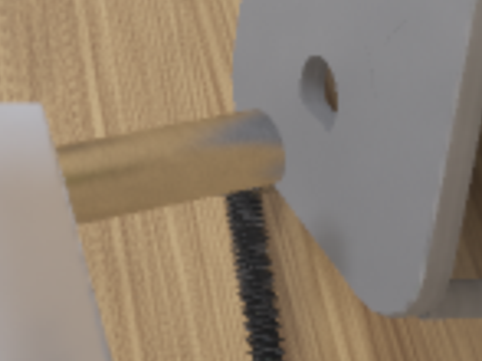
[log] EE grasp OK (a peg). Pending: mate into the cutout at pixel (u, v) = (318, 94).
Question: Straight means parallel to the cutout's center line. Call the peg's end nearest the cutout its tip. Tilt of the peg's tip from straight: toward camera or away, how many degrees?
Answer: Away, 8°
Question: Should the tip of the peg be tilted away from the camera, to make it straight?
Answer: No
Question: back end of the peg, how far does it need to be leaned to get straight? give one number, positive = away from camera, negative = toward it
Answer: +8°
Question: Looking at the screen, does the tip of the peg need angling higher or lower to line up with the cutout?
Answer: Lower
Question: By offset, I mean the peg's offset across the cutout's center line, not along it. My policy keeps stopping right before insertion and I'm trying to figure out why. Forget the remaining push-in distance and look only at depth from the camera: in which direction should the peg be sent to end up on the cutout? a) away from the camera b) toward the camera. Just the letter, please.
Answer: a
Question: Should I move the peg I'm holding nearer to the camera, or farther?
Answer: I should move it farther.
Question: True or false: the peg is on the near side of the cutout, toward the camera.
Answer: True
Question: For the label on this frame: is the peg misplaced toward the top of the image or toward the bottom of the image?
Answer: Bottom
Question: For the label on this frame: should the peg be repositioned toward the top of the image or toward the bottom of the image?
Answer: Top
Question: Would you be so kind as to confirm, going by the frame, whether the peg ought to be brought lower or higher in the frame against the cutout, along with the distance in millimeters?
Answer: Higher, 7.5 mm
